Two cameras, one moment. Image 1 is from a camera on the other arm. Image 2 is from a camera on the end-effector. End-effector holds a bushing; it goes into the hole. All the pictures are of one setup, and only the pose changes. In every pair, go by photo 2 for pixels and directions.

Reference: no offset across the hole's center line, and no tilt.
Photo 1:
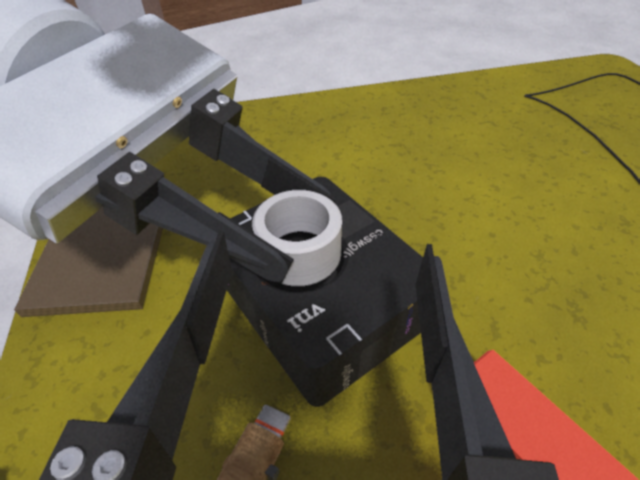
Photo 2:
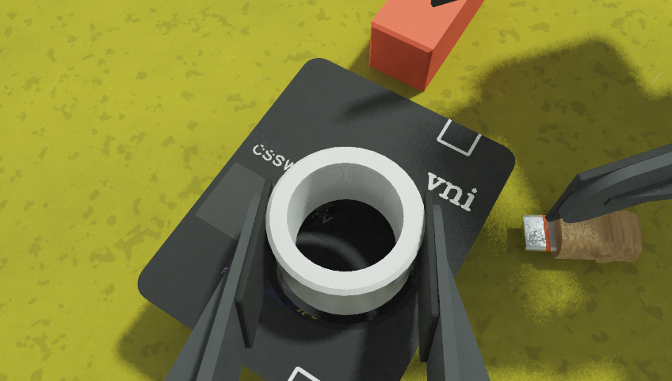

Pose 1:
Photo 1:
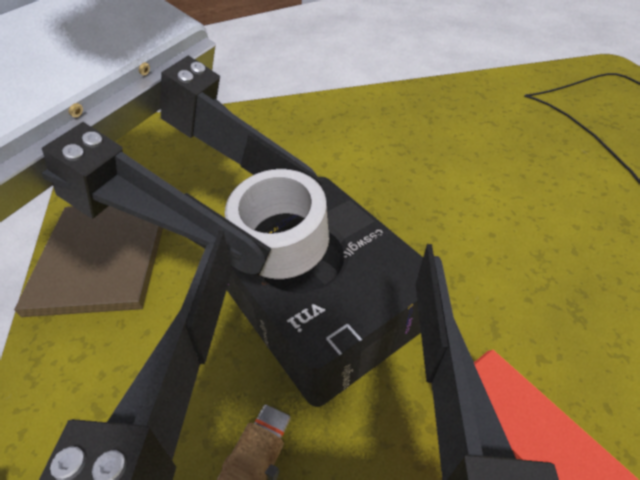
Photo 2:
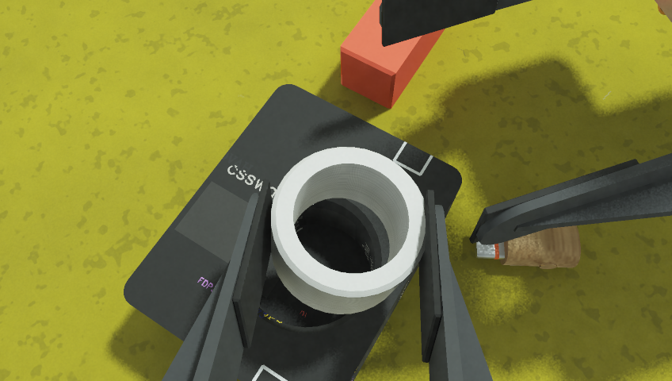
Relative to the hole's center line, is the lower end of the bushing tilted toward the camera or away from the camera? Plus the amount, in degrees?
away, 1°
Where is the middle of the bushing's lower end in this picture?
(340, 244)
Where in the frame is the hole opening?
(308, 257)
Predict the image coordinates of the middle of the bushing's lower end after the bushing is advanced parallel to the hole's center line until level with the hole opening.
(341, 263)

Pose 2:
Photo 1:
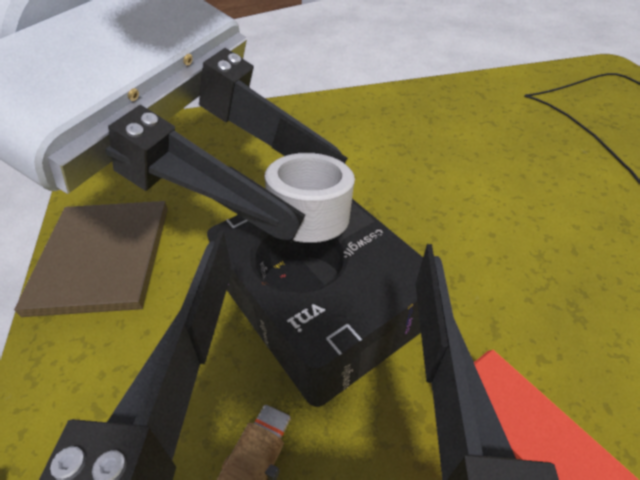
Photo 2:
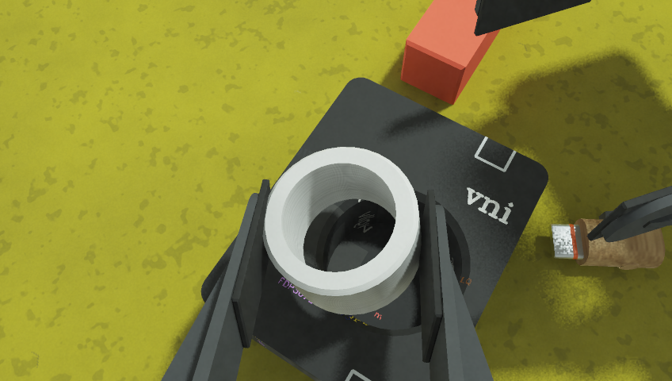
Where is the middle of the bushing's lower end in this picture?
(352, 245)
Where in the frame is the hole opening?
(392, 256)
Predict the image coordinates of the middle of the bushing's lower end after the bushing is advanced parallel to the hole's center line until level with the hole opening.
(351, 258)

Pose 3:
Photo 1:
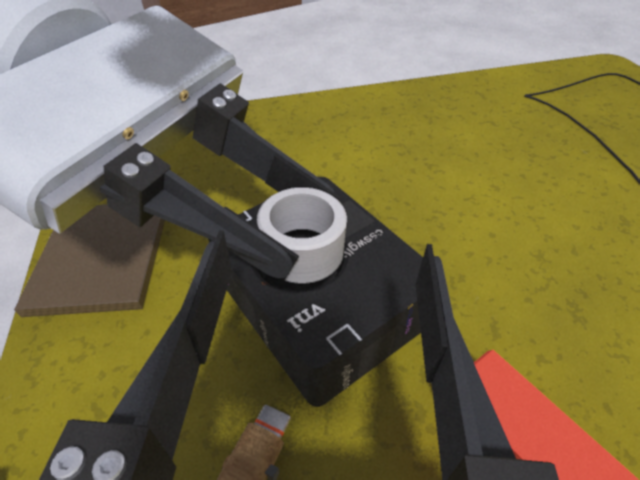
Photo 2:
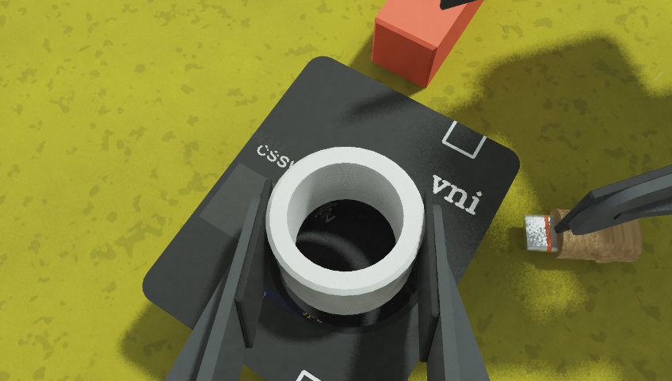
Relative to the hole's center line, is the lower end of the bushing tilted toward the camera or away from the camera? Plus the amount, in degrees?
toward, 2°
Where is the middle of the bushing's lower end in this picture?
(345, 245)
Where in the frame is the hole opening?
(350, 248)
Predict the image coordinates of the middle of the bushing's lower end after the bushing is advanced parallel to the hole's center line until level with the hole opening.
(345, 246)

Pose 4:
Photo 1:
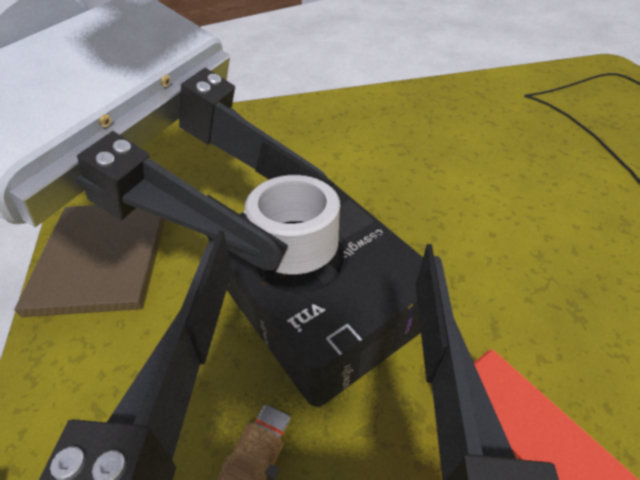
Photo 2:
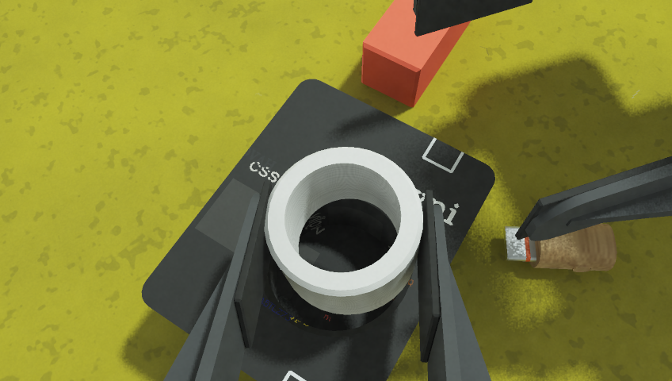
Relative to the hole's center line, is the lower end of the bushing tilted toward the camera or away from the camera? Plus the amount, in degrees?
away, 1°
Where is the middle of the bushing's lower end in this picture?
(348, 244)
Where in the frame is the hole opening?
(335, 257)
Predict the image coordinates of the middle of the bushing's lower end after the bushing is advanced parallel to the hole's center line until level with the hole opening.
(348, 257)
